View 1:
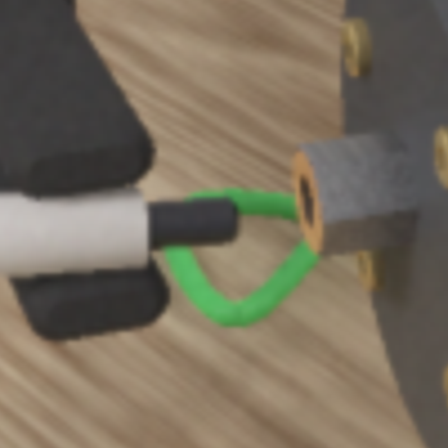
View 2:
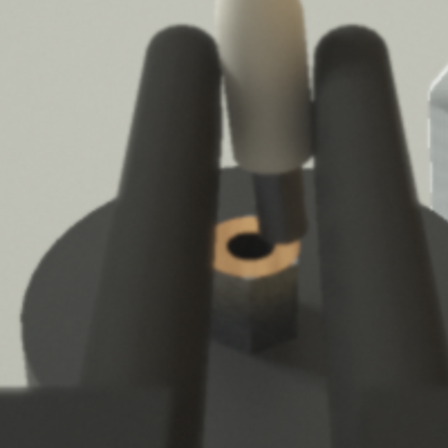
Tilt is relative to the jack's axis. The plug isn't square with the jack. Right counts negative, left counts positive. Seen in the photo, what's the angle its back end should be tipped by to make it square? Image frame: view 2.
-5.6°
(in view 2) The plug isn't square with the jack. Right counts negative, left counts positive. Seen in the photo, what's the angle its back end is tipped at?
5.6°
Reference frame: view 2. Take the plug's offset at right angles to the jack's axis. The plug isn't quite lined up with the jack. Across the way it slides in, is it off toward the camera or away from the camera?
toward
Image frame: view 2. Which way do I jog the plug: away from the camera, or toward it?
away
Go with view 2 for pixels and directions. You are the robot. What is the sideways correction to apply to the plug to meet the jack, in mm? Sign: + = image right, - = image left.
-4 mm
